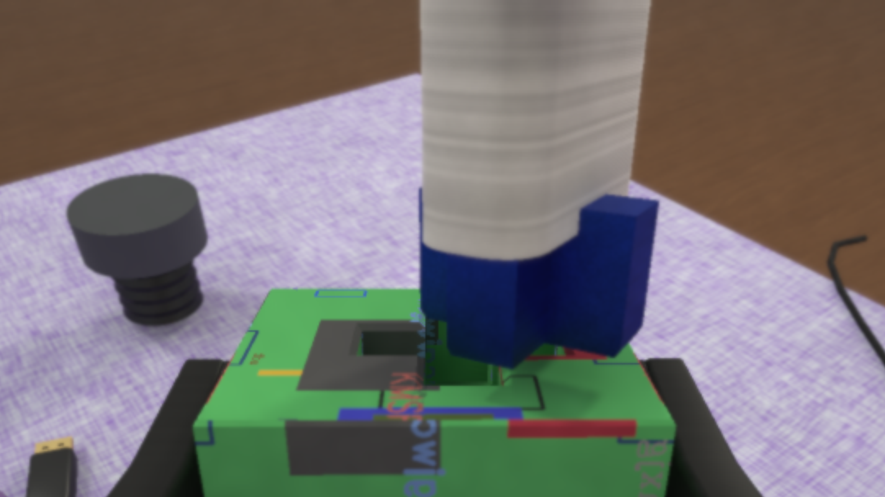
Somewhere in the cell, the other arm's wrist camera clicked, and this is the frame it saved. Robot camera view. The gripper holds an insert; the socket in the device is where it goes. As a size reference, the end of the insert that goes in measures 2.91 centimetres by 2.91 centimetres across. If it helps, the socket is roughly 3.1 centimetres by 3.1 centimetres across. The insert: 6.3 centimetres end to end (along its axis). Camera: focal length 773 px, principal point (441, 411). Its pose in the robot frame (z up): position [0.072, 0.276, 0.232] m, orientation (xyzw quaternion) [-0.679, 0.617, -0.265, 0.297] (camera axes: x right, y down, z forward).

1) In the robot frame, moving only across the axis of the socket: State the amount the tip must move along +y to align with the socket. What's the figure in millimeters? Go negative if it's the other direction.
+9.9
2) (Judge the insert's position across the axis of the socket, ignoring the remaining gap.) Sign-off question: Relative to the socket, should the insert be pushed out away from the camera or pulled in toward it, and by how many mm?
Out away from the camera, 9.5 mm
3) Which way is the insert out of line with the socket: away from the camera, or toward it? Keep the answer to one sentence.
It is out of line toward the camera.
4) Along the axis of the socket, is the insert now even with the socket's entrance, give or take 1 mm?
no
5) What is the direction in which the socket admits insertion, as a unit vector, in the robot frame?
[-0.26, -0.02, -0.97]
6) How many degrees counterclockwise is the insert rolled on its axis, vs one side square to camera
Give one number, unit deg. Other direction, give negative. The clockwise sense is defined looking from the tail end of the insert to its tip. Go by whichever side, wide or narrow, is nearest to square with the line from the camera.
-23.3
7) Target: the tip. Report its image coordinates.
(527, 326)
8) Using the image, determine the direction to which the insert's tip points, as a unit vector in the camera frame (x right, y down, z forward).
[0.00, 0.88, 0.47]
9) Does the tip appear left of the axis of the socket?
no
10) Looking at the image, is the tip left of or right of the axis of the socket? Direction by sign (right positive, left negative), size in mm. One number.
+9.6
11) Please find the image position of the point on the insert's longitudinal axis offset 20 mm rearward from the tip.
(536, 177)
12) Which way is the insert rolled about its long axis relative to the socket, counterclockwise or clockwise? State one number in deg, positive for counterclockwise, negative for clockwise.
-30.6
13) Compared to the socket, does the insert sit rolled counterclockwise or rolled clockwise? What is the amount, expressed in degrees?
30.6° clockwise
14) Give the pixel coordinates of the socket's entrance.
(460, 338)
